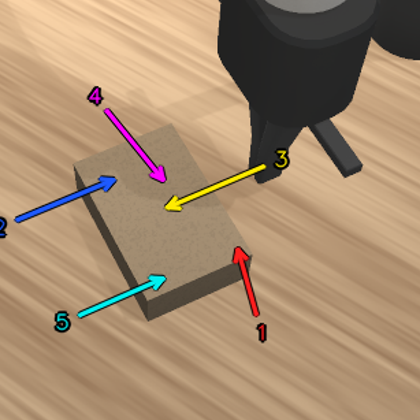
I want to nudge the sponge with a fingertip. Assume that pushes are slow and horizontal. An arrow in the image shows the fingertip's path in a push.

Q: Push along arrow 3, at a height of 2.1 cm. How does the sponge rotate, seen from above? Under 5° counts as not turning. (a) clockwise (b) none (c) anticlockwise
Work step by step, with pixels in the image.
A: The push goes from (263, 166) to (167, 207).
In the image, it goes mostly left.
The center of mass is at (160, 219). Projected to the push's height, it's at (160, 211).
The push's line passes through the center of mass.
Pushing left, through the center of mass, slides it with almost no turn.
Answer: b
